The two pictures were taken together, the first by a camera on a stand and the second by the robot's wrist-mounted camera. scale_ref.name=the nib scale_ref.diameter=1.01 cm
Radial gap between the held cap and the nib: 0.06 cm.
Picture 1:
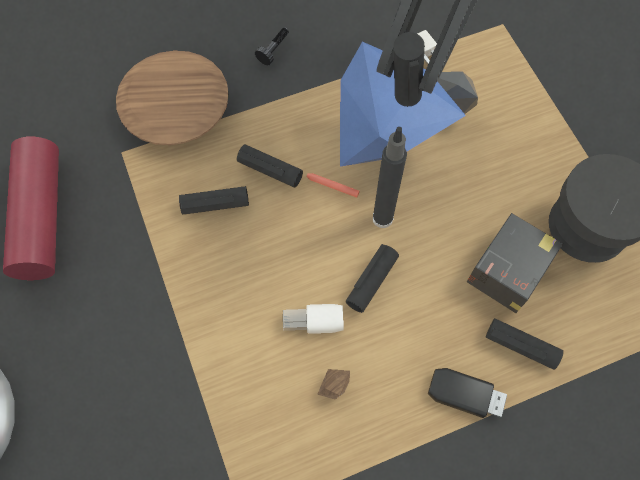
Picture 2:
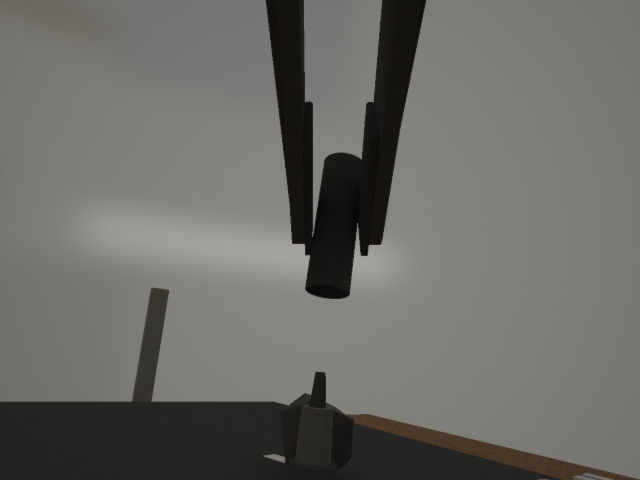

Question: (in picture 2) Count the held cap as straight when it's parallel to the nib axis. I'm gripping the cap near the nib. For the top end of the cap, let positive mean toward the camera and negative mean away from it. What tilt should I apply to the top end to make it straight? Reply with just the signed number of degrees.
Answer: 10
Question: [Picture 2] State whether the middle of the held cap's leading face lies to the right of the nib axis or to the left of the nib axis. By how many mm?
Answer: 0 mm
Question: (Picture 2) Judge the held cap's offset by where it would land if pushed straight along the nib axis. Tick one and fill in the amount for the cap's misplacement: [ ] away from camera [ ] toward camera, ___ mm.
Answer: Toward camera, 6 mm
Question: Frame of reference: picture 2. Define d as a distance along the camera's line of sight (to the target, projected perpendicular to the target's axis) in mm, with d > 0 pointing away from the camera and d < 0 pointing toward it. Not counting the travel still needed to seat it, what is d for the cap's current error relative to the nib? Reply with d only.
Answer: -6
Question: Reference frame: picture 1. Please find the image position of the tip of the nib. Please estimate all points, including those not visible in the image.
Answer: (399, 128)
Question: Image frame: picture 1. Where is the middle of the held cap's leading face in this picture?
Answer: (408, 94)
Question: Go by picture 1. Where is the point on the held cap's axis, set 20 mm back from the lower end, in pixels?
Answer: (408, 74)
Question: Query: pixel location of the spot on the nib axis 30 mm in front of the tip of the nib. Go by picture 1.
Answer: (405, 94)
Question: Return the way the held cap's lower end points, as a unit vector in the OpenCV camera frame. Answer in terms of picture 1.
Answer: [0.11, 0.25, 0.96]
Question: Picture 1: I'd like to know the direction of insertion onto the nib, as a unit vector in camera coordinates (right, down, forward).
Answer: [0.00, 0.39, 0.92]
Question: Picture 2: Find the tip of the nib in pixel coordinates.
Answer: (320, 372)
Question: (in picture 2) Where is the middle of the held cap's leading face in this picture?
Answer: (327, 292)
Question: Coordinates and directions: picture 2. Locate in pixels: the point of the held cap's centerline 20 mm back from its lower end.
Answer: (335, 231)
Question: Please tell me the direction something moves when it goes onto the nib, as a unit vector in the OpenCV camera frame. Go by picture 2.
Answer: [-0.09, 0.97, -0.22]
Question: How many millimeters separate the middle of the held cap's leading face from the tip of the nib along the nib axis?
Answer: 23 mm
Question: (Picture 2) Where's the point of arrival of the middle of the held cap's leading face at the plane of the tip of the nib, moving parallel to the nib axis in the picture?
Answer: (320, 373)
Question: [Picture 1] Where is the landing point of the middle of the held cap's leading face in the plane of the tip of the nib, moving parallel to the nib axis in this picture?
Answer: (403, 120)
